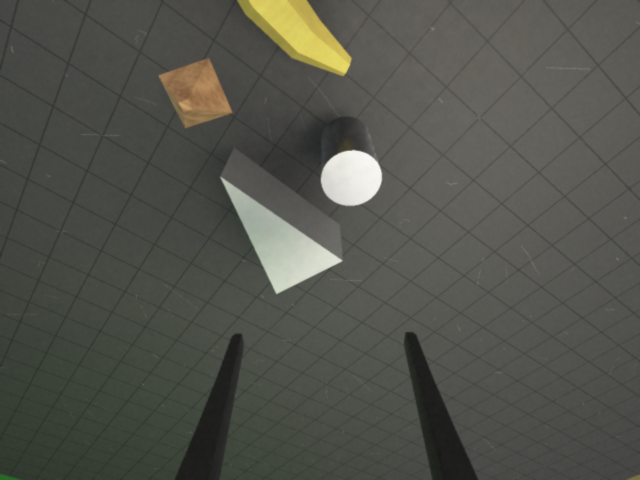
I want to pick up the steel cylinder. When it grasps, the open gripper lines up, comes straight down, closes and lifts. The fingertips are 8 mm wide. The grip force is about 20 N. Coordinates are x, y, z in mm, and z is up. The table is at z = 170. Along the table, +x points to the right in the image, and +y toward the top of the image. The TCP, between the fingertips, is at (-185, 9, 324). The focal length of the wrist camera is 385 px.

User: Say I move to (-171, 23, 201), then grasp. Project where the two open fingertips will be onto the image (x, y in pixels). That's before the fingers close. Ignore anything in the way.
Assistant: (296, 166) and (394, 165)

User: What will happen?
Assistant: It's held firmly, and lifts cleanly.

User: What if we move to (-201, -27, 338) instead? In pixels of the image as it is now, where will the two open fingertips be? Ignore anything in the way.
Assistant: (209, 429) and (361, 427)

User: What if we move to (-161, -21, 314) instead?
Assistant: (310, 366) and (447, 365)
